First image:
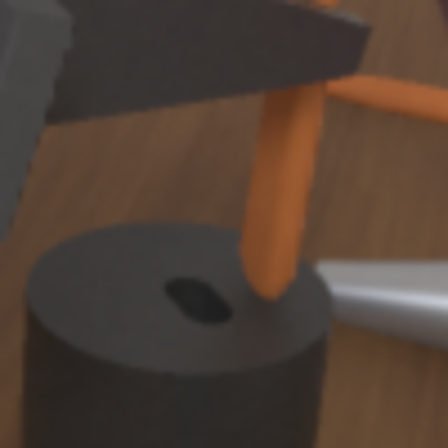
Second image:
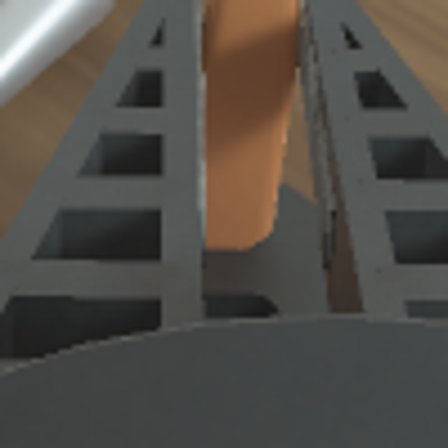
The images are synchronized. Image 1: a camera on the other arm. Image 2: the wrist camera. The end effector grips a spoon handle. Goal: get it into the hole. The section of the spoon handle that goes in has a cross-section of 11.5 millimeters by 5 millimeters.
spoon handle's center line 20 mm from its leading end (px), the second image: [236, 142]
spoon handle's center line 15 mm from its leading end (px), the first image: [278, 193]
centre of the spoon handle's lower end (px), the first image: [262, 286]

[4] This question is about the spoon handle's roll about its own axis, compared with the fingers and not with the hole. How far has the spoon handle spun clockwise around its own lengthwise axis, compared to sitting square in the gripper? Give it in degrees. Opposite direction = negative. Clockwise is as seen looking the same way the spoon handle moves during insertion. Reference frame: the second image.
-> 0
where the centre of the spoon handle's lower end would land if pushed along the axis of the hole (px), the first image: [262, 289]

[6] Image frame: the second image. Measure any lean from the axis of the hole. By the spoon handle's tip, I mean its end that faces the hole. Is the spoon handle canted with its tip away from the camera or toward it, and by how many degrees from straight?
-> Tip toward the camera, 3°
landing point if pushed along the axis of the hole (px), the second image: [225, 240]
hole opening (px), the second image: [227, 325]
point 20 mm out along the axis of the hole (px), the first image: [209, 174]
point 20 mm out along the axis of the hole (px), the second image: [233, 240]

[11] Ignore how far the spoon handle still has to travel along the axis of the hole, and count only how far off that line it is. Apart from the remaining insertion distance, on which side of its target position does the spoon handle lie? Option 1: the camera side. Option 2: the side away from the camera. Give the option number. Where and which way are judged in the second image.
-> 2

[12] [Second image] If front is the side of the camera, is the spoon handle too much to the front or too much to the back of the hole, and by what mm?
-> Too much to the back, 10 mm.

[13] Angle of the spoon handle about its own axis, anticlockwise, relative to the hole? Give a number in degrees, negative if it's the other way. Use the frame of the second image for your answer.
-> -1
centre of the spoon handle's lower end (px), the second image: [225, 237]

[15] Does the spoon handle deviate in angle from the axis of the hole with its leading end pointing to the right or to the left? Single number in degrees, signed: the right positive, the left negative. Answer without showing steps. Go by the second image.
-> -2

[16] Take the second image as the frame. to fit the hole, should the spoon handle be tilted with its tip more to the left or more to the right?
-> right
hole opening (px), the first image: [198, 300]
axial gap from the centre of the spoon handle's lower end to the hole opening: 1 mm
